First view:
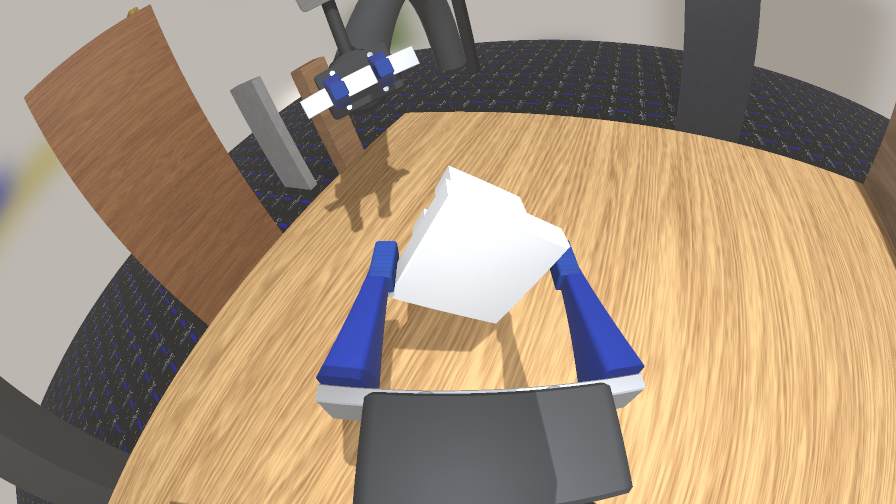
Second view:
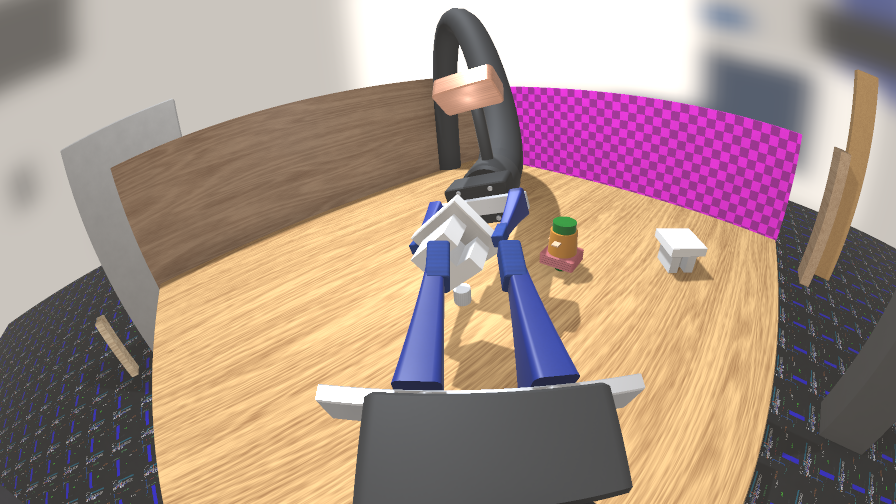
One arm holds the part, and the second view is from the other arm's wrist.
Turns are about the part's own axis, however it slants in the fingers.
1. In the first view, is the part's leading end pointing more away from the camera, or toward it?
away

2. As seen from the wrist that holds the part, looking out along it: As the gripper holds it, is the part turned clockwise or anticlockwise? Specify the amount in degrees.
28.1 deg clockwise

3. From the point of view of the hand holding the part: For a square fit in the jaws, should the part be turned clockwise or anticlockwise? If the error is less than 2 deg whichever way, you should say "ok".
anticlockwise

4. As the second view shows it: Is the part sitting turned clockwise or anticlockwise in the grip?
anticlockwise

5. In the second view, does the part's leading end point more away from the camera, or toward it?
toward
